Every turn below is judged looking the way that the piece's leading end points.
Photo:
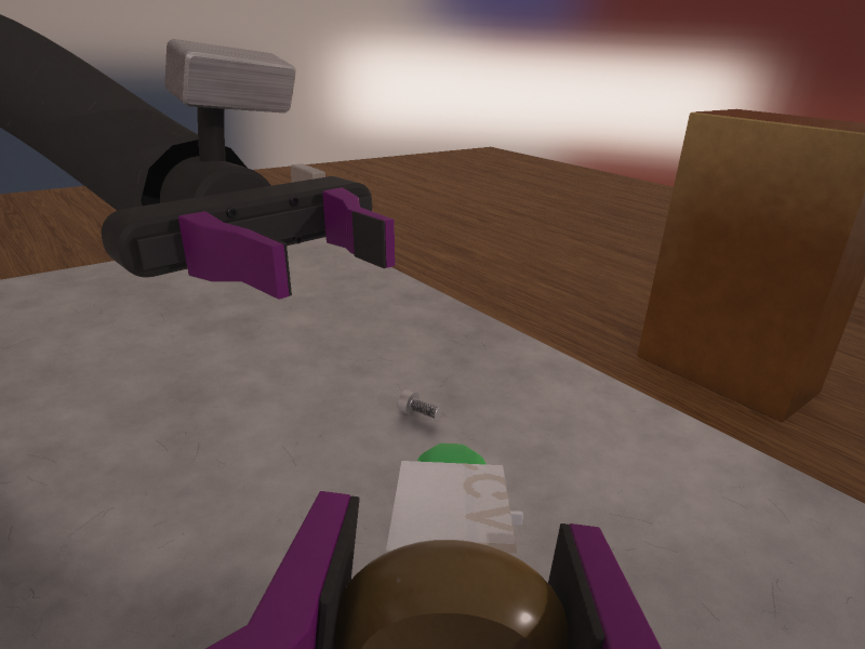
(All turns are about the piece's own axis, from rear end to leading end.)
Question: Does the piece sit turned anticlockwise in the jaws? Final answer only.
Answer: yes

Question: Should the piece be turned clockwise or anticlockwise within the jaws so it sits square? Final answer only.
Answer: clockwise
